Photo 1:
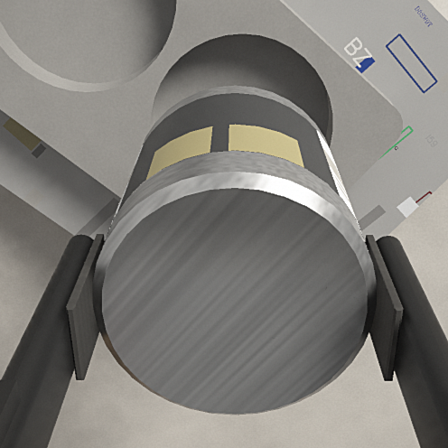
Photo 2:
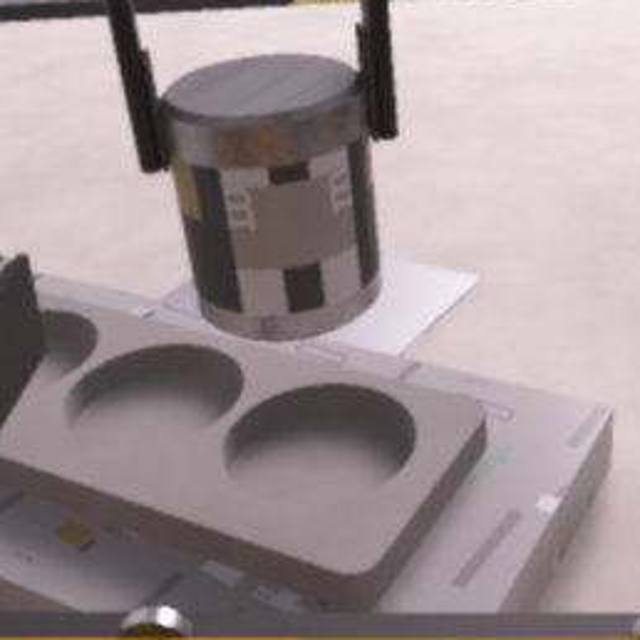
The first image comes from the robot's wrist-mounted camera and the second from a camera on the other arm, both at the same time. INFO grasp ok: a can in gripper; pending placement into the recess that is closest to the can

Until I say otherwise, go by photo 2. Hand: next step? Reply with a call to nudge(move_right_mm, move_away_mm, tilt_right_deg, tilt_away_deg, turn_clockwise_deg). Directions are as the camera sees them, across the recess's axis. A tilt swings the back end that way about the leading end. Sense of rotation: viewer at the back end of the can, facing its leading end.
nudge(2.2, -0.8, 0, 0, 0)
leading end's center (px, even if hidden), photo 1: x=235, y=183
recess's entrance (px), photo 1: x=242, y=128
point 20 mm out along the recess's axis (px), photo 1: x=242, y=149
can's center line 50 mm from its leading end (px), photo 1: x=234, y=280
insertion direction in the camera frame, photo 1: [0.00, -0.48, 0.88]
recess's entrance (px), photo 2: x=319, y=439
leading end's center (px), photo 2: x=291, y=296
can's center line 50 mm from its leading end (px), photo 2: x=267, y=124
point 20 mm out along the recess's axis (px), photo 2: x=312, y=384
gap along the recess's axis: 50 mm
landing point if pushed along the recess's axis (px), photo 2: x=312, y=438
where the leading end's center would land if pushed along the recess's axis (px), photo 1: x=235, y=125
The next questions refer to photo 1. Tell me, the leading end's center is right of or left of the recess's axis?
left
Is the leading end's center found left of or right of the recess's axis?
left
